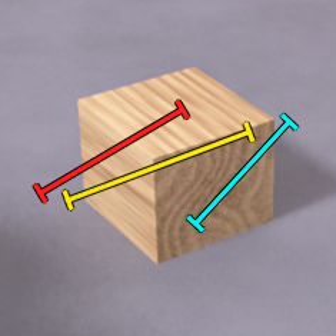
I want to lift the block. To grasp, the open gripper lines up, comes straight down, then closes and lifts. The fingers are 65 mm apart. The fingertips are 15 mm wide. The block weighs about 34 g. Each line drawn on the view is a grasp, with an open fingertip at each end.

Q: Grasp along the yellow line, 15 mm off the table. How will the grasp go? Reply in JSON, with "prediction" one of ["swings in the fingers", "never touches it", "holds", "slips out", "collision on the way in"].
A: {"prediction": "holds"}
